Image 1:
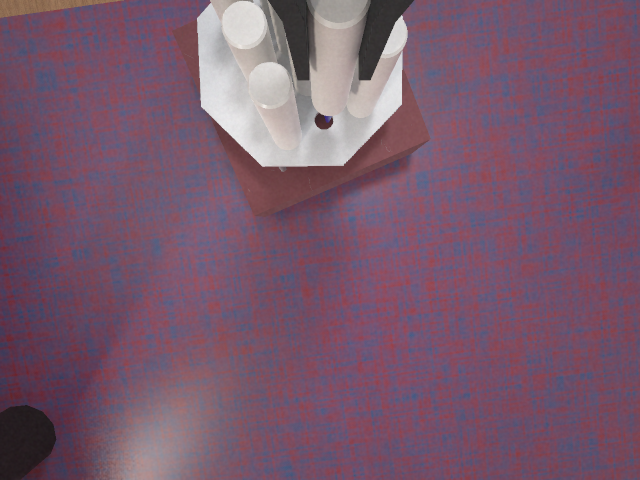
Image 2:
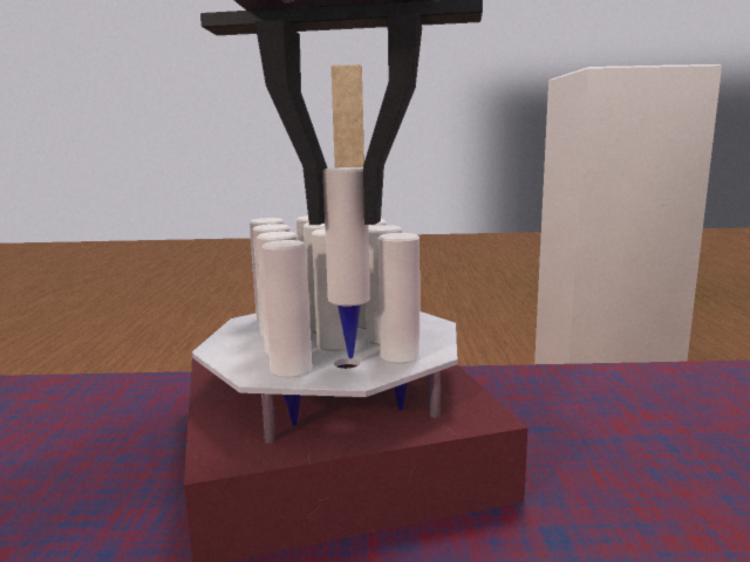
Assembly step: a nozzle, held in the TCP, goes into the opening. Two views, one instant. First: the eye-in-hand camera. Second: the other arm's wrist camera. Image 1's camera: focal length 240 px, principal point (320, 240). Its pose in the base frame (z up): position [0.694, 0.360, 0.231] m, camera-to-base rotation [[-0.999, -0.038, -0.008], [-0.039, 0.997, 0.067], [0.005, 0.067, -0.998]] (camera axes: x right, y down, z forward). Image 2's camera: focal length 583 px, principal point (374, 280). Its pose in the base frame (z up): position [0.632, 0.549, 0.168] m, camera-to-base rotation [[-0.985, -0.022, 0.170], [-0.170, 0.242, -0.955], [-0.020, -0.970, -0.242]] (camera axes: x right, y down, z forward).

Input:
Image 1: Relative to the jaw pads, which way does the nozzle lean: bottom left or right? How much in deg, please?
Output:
0°
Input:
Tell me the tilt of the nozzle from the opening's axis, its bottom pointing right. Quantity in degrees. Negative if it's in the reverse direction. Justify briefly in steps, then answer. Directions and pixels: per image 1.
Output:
Bottom at (327, 120)
50 mm back along its center line: (331, 74)
If it were straight, that would be at (331, 74)
The difference has a component of 0.0 px right
At about 2.14 px/mm, that's 0.0 / 2.14 = 0.0 mm
Its upper end leans asin(0.0 / 50) = 0° that way
Answer: 0
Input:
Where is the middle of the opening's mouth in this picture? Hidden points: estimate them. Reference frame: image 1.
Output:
(324, 119)
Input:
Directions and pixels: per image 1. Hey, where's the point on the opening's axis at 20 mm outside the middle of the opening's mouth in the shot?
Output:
(324, 105)
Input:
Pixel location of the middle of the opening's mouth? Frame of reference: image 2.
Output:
(347, 363)
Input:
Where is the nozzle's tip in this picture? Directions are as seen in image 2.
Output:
(350, 357)
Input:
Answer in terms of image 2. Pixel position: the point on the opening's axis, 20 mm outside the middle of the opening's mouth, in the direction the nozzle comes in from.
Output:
(345, 324)
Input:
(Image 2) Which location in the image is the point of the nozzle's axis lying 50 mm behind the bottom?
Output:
(347, 256)
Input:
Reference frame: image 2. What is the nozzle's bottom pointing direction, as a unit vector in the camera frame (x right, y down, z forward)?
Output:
[0.02, 0.97, 0.24]
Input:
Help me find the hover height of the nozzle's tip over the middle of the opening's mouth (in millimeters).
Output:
3.8 mm
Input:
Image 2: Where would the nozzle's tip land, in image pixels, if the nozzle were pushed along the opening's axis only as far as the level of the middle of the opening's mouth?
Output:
(351, 365)
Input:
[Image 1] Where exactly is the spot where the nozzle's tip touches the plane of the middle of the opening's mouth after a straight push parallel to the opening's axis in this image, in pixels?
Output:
(327, 123)
